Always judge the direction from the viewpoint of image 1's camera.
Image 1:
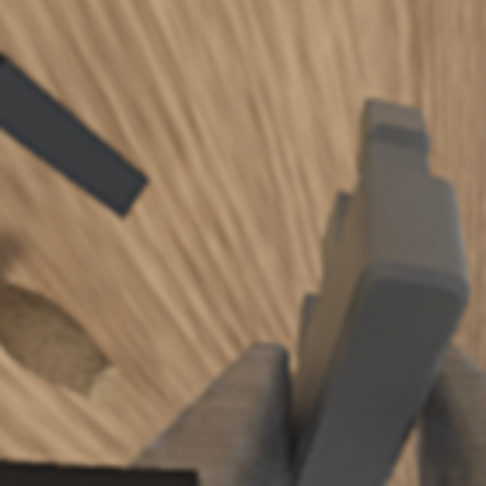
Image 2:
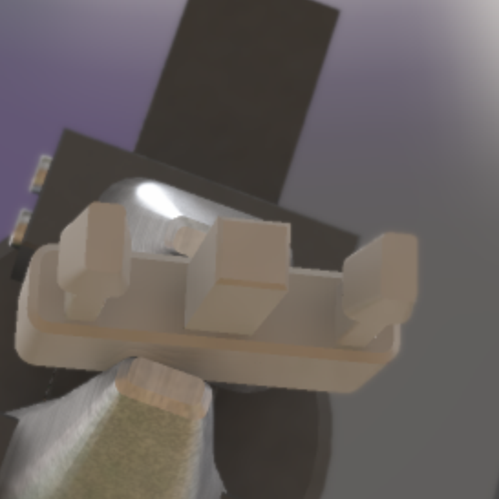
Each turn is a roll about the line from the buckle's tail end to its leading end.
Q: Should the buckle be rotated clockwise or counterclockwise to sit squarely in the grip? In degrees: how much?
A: Counterclockwise, 15.0°
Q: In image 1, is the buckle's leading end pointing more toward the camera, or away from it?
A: Away
